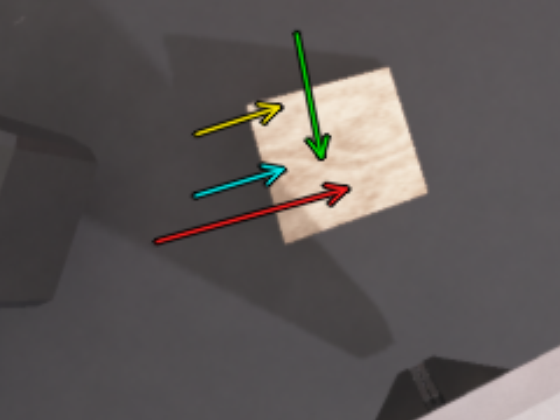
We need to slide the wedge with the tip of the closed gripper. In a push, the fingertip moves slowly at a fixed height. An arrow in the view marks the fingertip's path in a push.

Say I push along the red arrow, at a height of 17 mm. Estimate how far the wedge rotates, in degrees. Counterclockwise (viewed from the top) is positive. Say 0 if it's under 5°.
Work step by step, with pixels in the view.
The push goes from (156, 241) to (345, 189).
In the view, it goes mostly right.
The center of mass is at (321, 155).
The push's line passes below the center of mass.
Pushing right, below the center of mass, turns it counterclockwise.
Answer: 33
